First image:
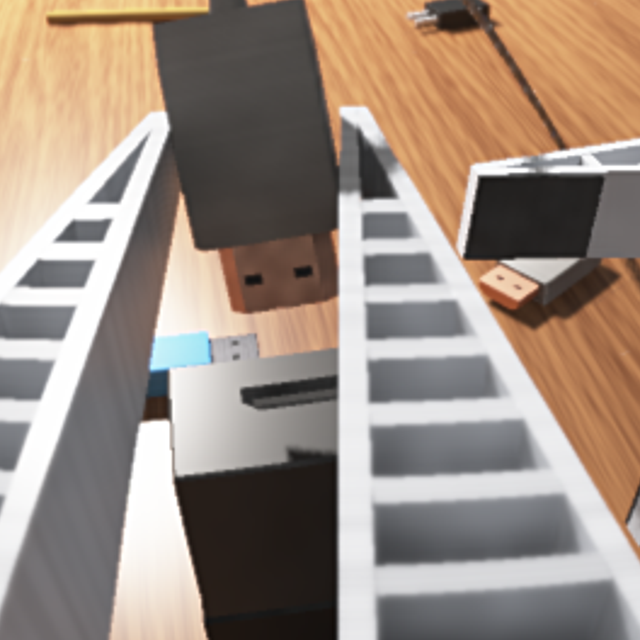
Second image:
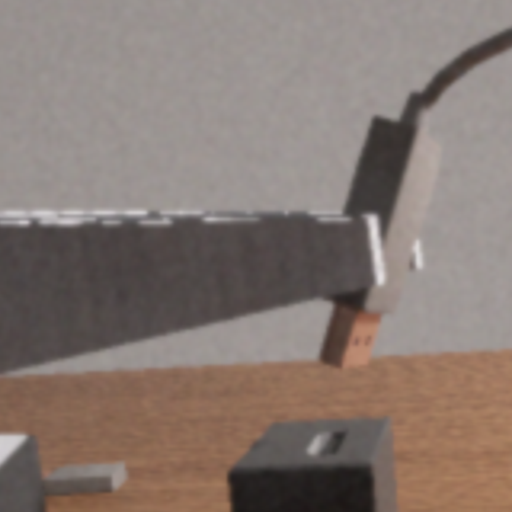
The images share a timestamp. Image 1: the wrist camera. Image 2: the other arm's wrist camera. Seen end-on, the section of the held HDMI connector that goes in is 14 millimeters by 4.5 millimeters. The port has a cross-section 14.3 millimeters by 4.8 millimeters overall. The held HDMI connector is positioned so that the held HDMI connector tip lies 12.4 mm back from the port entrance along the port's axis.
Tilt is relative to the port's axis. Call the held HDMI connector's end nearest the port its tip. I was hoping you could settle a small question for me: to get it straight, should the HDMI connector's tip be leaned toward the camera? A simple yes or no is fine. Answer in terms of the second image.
No
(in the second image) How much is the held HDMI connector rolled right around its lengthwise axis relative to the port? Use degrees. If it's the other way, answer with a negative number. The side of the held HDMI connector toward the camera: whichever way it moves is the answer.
-10
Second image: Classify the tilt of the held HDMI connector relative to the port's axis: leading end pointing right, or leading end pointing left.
left
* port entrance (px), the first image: (296, 392)
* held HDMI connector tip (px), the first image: (287, 303)
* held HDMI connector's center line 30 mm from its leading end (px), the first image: (238, 63)
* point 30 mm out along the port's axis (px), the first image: (278, 193)
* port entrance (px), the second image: (327, 443)
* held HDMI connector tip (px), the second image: (341, 363)
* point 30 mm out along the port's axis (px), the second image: (312, 249)
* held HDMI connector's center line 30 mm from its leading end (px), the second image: (397, 174)
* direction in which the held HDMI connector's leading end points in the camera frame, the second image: [-0.29, 0.96, 0.05]
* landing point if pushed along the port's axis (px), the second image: (346, 442)
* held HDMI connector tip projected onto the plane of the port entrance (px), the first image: (294, 377)
